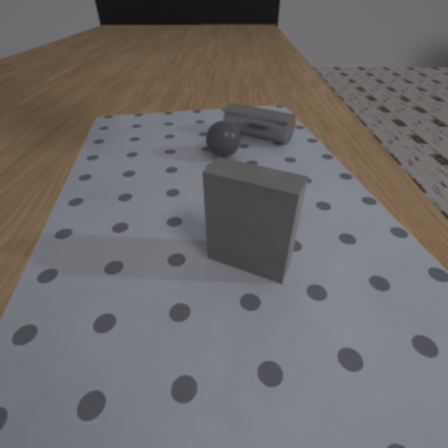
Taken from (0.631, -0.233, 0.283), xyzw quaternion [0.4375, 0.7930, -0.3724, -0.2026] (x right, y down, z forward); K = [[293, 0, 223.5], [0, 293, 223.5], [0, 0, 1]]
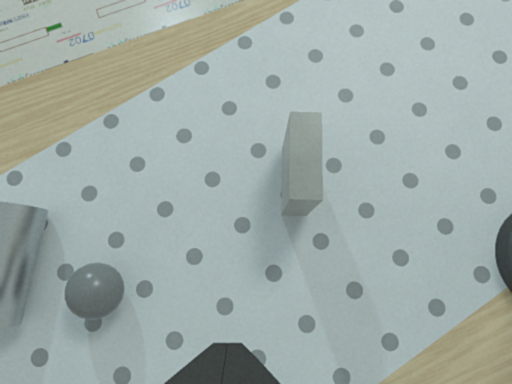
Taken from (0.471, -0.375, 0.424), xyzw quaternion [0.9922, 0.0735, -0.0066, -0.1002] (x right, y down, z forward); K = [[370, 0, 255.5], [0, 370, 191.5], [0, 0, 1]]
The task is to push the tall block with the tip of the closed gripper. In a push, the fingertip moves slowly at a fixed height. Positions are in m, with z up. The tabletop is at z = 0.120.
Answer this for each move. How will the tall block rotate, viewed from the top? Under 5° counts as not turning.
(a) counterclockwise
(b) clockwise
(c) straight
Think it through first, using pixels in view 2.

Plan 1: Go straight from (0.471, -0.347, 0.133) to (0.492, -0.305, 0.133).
Center of mass: (299, 169)
Path: (260, 231) to (293, 183)
Looking along the push, its line passes 0.001 m right of the center of mass.
The fingertip meets that side 57° from head-on, so it slides along it, and the force ends up right of the center of mass.
That turns it counterclockwise.
Answer: a
